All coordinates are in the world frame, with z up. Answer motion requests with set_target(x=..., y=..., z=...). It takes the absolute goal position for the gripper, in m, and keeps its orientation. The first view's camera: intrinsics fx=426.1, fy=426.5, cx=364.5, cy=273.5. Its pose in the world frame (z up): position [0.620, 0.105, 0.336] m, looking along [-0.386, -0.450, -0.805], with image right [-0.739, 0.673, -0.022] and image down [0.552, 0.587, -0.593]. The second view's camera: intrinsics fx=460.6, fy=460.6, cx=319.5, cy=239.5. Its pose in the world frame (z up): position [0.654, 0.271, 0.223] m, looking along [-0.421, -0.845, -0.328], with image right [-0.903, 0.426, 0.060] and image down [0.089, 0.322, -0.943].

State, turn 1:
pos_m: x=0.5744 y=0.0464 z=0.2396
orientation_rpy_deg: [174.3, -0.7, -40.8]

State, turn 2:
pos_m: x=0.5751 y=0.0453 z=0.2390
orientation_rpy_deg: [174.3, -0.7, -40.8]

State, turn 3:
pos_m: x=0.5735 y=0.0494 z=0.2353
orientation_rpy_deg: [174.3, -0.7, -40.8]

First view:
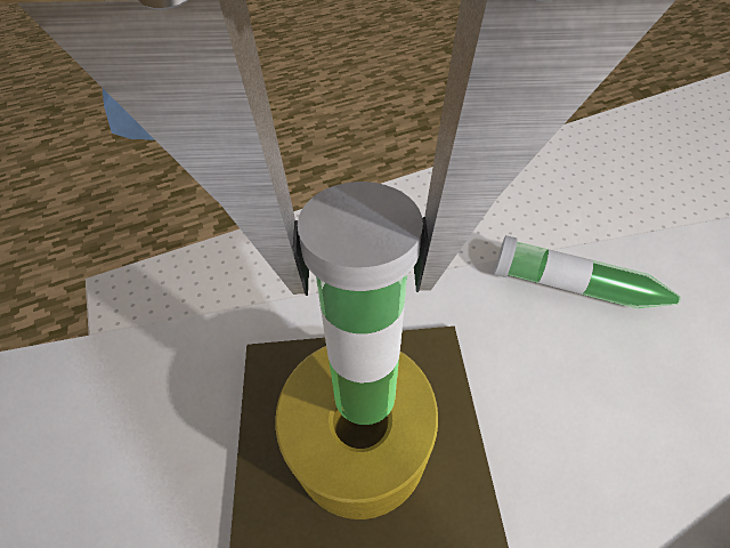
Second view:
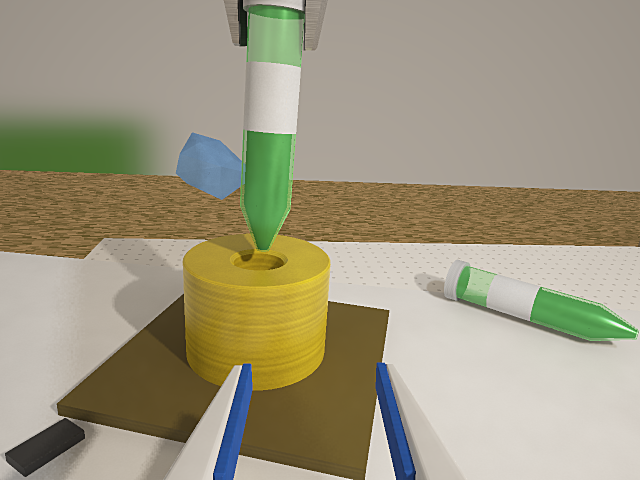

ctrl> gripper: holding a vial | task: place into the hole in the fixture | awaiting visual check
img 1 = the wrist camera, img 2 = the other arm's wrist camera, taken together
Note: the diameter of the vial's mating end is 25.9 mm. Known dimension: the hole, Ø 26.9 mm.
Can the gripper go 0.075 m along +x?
set_target(x=0.6485, y=0.0494, z=0.2353)

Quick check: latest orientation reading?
[174.3, -0.7, -40.8]
